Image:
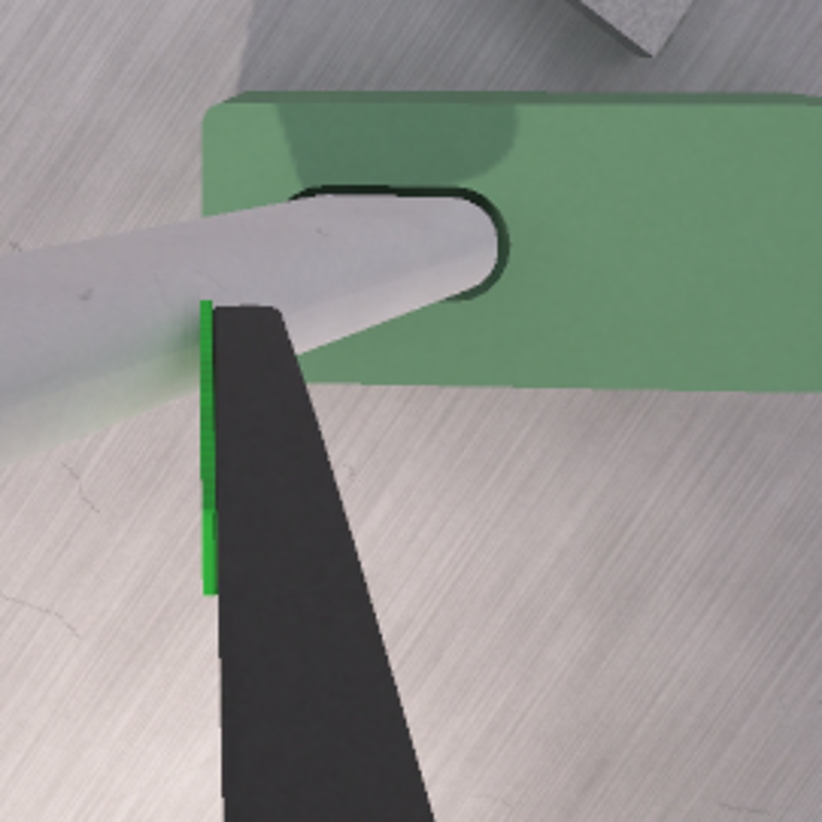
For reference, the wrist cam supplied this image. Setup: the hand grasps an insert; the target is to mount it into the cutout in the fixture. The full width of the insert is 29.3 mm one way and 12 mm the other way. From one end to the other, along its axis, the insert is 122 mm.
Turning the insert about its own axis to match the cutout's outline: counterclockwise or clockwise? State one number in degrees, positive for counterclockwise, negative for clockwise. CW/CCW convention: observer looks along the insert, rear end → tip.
-1
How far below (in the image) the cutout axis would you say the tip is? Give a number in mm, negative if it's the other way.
-2
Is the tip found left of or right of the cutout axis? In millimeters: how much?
0 mm
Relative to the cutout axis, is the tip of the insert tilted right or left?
right
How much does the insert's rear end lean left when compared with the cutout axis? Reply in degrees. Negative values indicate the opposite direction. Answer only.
22
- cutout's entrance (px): (389, 243)
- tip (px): (389, 241)
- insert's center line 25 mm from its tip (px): (314, 262)
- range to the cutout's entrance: 24.9 cm
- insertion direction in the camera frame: [0.10, 0.01, 1.00]
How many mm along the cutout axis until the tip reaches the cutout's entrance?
Hard to tell from nearly end-on: about 0 to 22 mm. A side view would settle it.
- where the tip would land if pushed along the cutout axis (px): (387, 229)
